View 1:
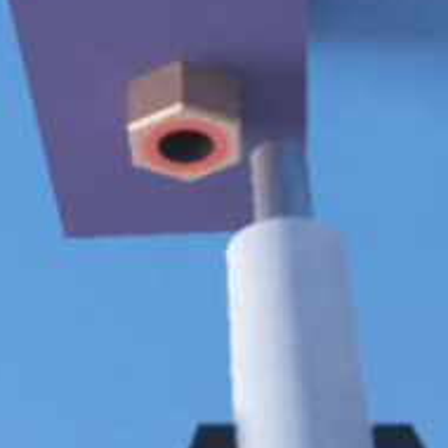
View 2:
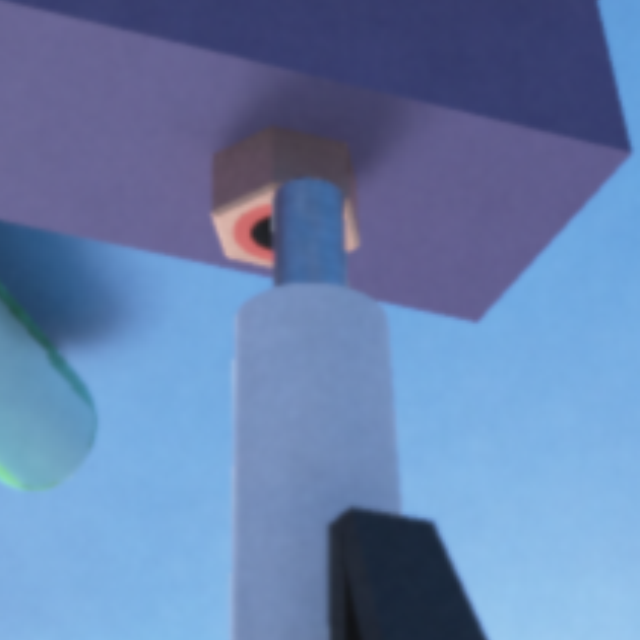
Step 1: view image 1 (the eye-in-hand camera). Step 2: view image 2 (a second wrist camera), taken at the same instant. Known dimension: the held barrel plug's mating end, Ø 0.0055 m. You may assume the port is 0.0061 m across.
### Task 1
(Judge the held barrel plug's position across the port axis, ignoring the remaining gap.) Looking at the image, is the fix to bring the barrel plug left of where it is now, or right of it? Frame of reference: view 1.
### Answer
The fix is to bring it left.

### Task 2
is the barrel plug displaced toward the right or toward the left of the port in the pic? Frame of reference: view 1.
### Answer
toward the right

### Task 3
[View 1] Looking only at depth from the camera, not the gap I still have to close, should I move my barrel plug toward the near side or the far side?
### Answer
Toward the far side.

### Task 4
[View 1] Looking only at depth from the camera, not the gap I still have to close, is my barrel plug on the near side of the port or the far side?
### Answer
It's on the near side.

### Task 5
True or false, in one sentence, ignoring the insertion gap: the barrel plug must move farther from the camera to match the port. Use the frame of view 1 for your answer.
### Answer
True, it must move farther from the camera.
